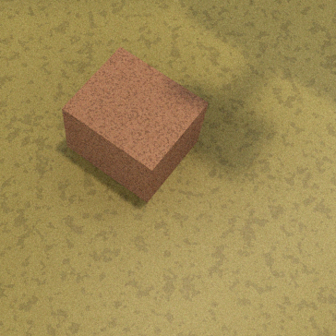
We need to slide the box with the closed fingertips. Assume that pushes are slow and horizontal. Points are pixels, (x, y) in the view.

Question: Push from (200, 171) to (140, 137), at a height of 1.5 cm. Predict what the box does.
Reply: It slides along with almost no turn.
